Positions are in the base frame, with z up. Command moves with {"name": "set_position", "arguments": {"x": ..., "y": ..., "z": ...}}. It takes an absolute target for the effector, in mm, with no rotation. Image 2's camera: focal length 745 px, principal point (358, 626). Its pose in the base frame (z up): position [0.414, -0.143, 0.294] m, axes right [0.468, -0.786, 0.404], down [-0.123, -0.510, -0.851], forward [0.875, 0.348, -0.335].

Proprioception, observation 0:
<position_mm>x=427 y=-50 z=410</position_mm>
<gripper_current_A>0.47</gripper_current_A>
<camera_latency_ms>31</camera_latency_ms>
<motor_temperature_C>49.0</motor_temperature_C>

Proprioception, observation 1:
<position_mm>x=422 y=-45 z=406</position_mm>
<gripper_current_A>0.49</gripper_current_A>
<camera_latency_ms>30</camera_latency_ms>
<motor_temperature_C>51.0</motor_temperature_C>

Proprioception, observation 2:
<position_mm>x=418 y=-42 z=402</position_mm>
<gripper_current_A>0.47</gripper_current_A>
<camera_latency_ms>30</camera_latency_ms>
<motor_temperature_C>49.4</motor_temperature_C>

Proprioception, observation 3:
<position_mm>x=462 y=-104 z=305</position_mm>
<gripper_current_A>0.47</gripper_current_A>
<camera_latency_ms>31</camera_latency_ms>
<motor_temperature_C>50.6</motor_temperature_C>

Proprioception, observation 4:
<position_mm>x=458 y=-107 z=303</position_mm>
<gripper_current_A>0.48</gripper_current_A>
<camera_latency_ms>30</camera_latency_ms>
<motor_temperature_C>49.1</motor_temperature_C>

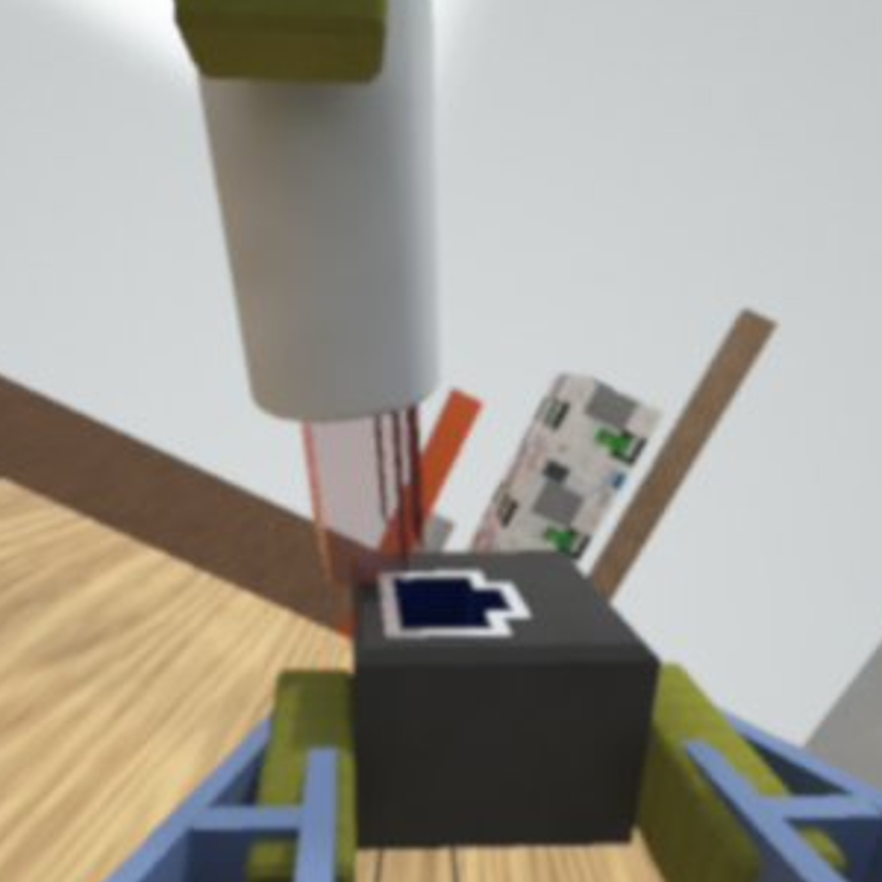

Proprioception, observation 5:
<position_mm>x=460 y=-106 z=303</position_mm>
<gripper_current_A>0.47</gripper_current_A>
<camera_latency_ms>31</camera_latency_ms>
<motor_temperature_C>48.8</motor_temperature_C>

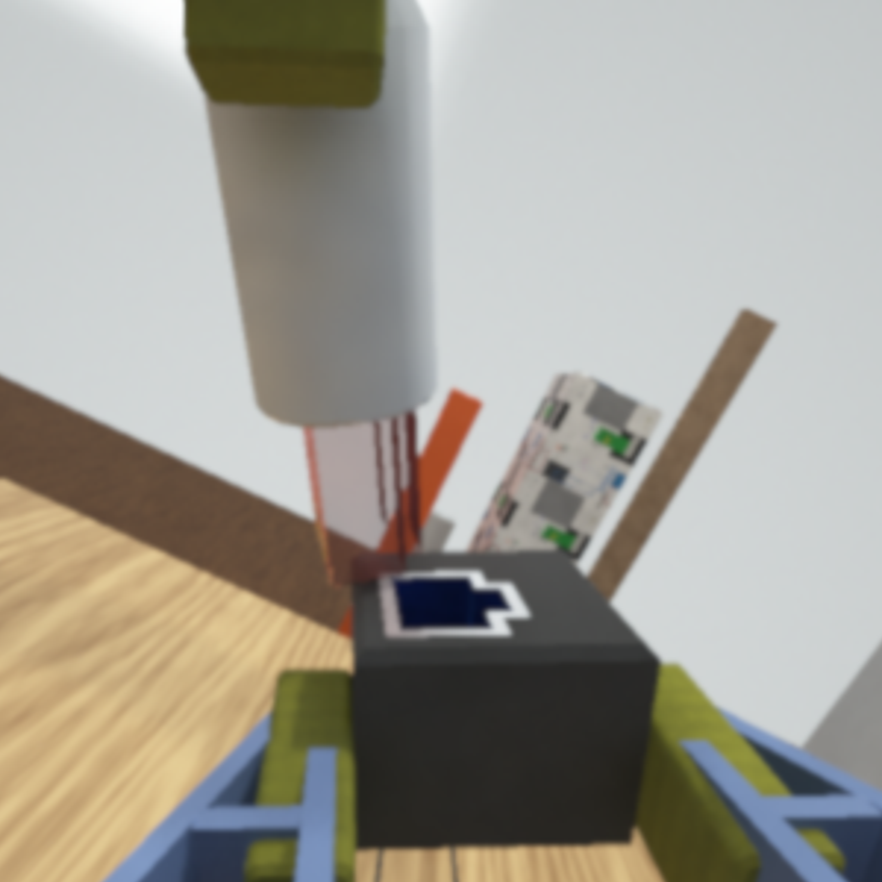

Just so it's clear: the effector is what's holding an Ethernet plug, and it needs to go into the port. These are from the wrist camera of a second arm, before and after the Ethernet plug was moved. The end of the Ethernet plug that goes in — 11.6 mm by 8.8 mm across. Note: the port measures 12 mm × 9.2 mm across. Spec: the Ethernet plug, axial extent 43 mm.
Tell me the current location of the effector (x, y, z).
x=460 y=-106 z=303
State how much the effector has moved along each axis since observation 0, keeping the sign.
x=33 y=-56 z=-107
